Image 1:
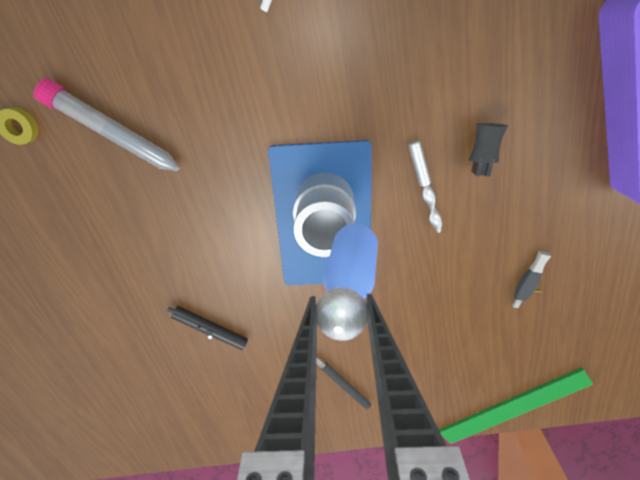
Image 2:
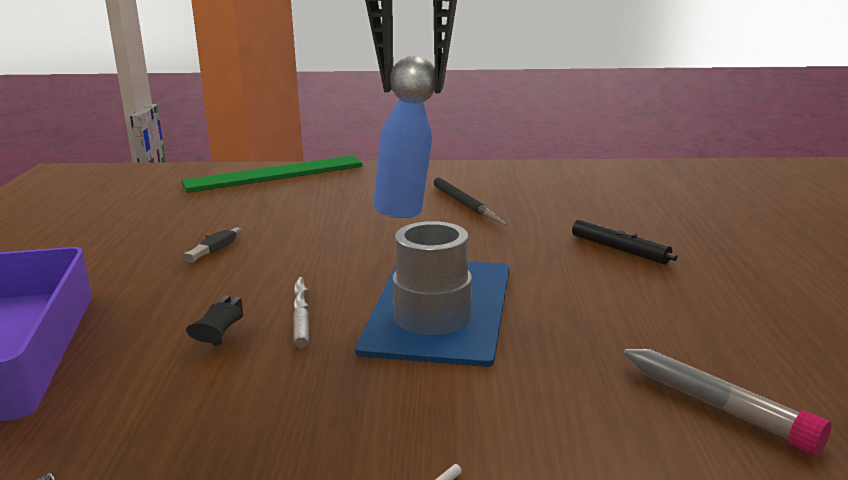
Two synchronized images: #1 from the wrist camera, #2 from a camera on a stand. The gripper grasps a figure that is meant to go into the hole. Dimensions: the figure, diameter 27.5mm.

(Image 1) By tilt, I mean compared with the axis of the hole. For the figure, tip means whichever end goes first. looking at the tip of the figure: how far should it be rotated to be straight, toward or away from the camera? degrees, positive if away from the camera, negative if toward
-3°
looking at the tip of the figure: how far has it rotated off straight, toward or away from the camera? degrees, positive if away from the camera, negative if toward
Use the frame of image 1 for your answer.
+3°
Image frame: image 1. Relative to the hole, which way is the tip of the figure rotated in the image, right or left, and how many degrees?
Right, 9 degrees
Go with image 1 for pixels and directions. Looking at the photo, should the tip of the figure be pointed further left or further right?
It should be pointed further left.
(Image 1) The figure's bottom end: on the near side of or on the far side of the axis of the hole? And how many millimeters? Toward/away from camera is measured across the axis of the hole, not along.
far side, 3.6 mm
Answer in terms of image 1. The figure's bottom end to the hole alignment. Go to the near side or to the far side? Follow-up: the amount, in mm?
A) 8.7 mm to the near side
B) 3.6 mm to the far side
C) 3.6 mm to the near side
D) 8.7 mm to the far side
C
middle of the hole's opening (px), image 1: (324, 230)
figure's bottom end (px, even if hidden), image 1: (355, 243)
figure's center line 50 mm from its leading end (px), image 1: (347, 286)
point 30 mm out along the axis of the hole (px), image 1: (324, 253)
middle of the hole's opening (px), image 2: (431, 234)
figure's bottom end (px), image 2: (397, 207)
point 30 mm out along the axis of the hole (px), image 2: (431, 183)
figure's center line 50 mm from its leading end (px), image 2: (408, 122)
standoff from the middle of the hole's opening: 13.9 mm
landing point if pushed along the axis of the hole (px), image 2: (398, 230)
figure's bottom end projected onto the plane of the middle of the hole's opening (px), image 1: (354, 233)
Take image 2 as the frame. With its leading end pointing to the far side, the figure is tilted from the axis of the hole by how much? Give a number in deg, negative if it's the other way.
4
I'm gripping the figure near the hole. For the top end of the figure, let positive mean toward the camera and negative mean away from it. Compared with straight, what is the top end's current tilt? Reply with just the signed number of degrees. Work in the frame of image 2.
4
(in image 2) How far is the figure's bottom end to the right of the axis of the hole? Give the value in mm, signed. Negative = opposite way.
-18.8
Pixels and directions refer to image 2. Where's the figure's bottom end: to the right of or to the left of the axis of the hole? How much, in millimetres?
left, 18.8 mm
